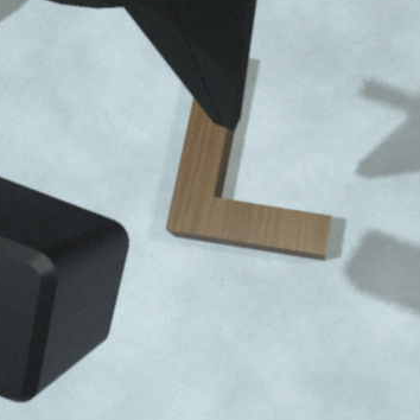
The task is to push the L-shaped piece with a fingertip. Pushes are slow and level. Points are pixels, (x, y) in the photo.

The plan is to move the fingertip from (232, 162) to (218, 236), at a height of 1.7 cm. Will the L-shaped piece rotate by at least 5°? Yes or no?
No
